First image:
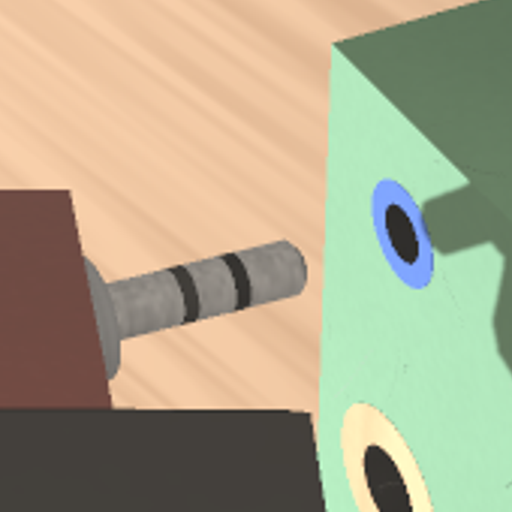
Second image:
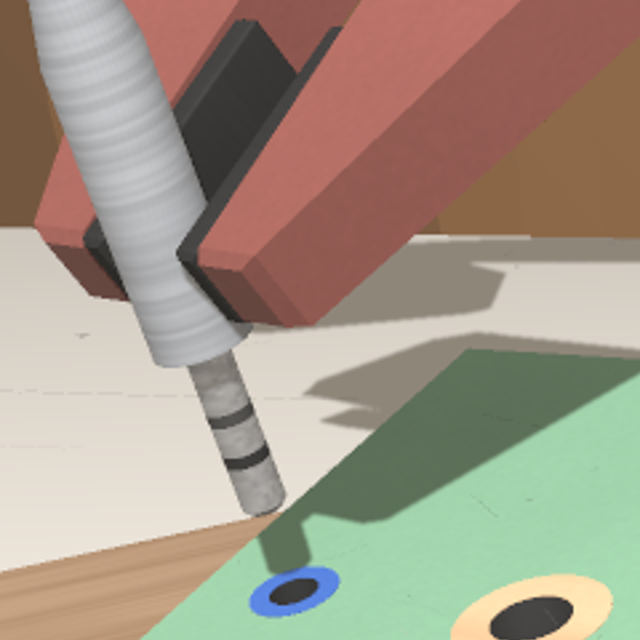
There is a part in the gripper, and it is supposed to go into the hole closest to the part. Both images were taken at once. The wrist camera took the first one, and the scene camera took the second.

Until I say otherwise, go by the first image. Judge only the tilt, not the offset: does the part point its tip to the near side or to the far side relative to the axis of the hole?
far side
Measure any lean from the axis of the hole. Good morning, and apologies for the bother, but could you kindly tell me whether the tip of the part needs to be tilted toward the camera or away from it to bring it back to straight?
Toward
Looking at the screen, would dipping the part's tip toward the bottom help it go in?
No
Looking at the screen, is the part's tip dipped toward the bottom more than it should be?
Yes
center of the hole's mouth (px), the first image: (402, 233)
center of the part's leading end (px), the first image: (297, 265)
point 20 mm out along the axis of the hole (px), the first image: (111, 324)
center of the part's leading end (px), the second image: (266, 508)
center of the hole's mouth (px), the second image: (294, 591)
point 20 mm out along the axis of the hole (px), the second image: (218, 358)
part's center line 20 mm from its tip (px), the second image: (175, 269)
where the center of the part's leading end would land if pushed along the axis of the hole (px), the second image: (293, 592)
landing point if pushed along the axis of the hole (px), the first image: (401, 233)
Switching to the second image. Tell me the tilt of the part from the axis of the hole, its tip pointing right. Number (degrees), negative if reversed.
2.8
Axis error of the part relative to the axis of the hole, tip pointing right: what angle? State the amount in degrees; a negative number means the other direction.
2.8
